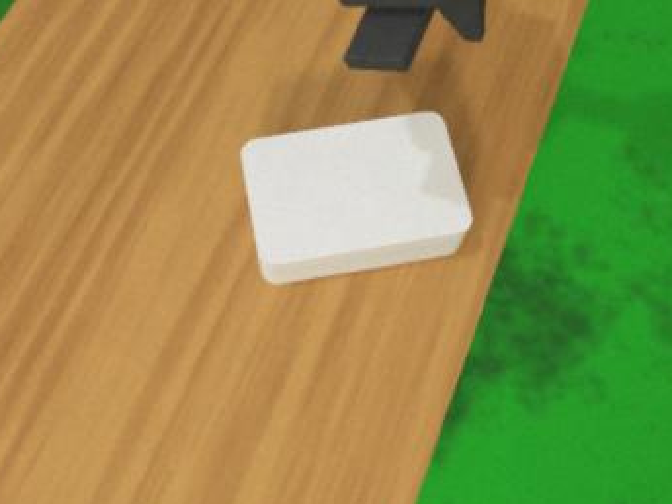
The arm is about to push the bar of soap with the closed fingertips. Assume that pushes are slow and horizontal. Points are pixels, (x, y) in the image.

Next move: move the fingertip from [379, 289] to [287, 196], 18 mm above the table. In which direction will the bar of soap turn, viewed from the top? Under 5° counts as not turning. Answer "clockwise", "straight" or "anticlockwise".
clockwise
